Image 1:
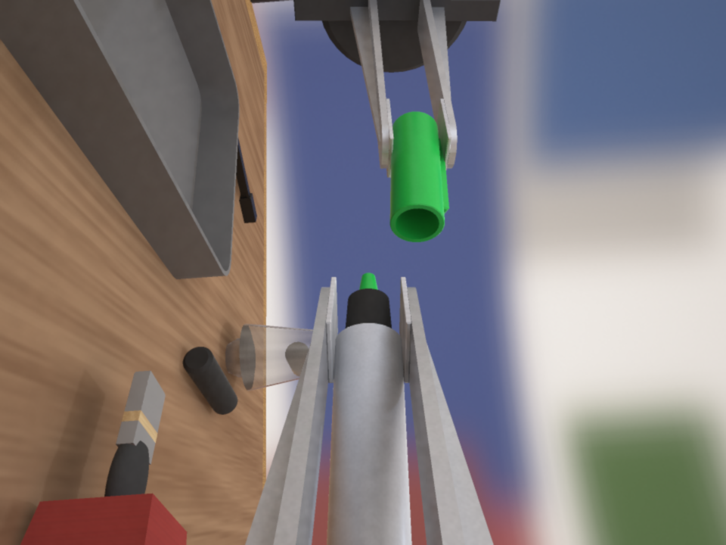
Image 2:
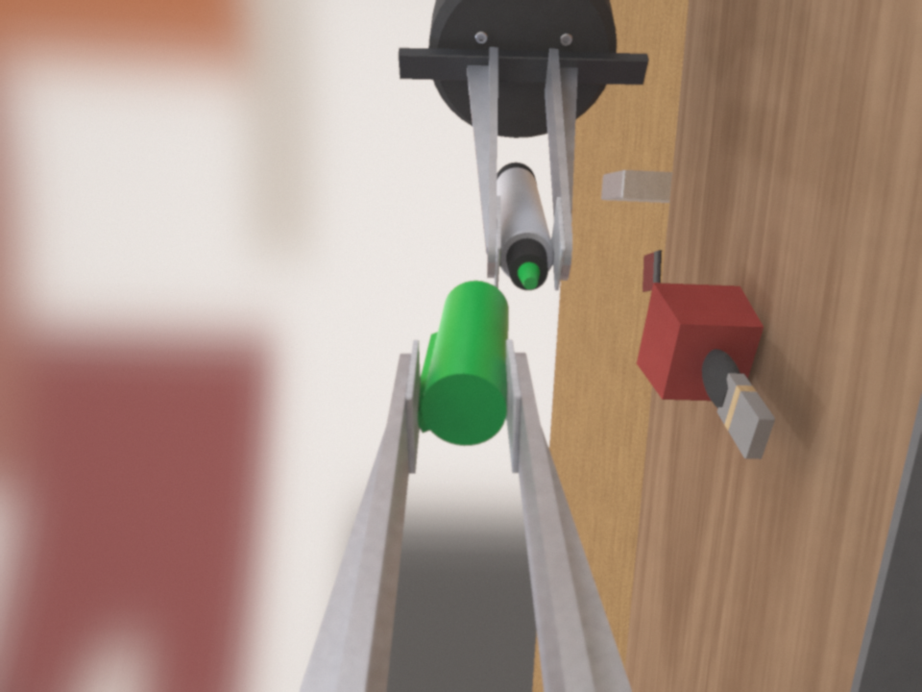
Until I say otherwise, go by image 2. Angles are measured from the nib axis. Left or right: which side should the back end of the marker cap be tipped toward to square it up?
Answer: Right

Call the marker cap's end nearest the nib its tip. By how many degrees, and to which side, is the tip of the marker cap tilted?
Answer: 2° to the right

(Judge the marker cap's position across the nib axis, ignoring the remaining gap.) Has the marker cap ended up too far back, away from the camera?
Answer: No

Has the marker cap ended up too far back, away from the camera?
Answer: No

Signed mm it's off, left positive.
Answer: 15.5 mm

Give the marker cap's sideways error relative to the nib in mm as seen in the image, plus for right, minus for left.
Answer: -15.5 mm

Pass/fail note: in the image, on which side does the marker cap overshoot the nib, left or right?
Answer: Left
